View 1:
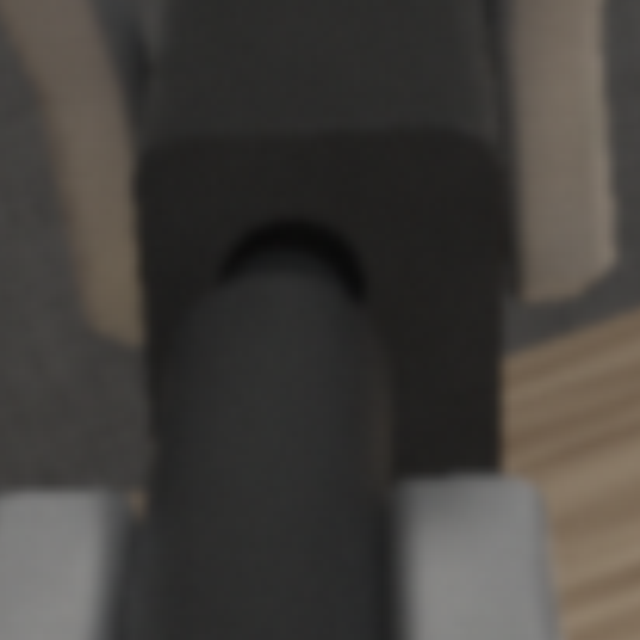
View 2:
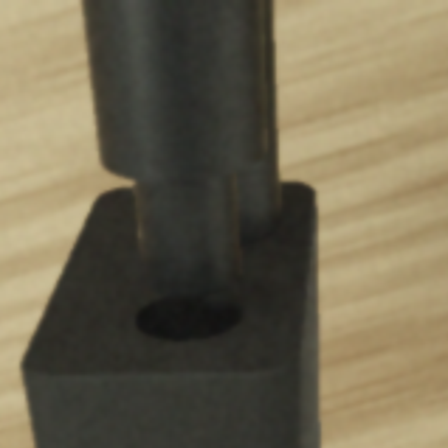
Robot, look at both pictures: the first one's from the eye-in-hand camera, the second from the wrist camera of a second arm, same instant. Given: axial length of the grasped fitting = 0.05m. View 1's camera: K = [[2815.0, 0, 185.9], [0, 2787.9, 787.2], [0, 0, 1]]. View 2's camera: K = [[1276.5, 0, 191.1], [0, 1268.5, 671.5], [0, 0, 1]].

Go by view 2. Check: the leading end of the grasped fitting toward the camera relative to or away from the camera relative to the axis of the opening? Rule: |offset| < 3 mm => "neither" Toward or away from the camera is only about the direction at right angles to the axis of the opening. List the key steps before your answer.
View 2: tip at (192, 277), opening at (189, 316)
View 1: tip at (283, 310), opening at (292, 287)
Let g be the gap along the axis, d the offset away from view 2's camera, and s the offset to the right in view 2
s ≈ 0.4 mm
In view 2 it looks 2.4 mm out along the axis: 0.91 g + 0.42 d = 2.4
In view 1 it looks 1.1 mm out along the axis: 0.38 g + 0.9 d + 0.22 s = 1.1
Solving: g = 2.6 mm, d = 0.0 mm
Answer: neither
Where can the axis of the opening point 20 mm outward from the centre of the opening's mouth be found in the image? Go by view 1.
(282, 463)
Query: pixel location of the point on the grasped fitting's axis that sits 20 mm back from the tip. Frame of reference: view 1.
(268, 489)
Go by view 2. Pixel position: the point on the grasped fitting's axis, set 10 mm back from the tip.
(180, 120)
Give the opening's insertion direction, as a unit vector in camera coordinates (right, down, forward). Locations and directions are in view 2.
[0.08, 0.76, 0.65]
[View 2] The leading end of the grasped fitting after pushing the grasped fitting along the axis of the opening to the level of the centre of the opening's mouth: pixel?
(195, 315)
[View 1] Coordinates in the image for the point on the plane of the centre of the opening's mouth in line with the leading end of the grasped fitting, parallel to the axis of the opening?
(284, 288)
